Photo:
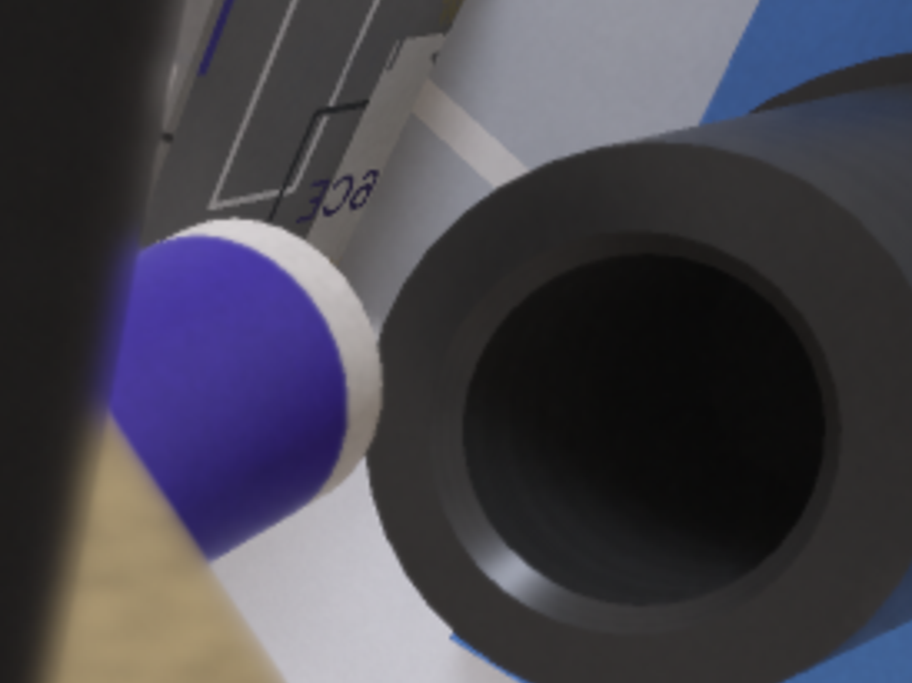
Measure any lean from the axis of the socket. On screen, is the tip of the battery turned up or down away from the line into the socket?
up
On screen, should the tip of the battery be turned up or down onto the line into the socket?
down
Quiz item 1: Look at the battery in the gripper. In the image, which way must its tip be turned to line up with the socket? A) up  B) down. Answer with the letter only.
B
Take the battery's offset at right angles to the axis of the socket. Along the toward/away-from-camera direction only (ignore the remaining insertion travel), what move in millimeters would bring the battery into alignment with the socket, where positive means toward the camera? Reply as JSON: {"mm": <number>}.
{"mm": 13.2}
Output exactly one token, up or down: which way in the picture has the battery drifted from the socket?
up
